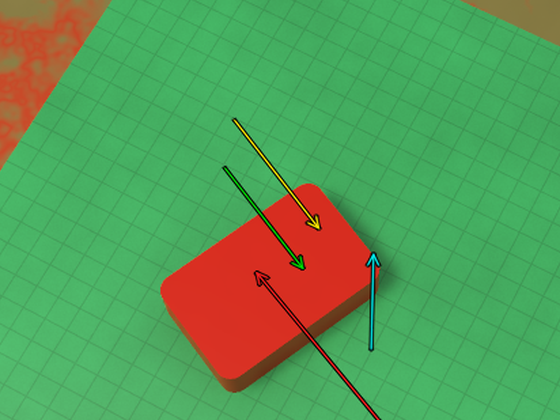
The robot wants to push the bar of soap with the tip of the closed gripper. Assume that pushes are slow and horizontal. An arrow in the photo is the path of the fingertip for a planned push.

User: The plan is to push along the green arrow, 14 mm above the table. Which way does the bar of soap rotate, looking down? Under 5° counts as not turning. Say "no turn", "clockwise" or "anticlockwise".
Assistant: clockwise

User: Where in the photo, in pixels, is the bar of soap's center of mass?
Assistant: (271, 287)

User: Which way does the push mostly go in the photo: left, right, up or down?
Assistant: down

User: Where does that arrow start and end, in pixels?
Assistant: From (224, 167) to (302, 268)
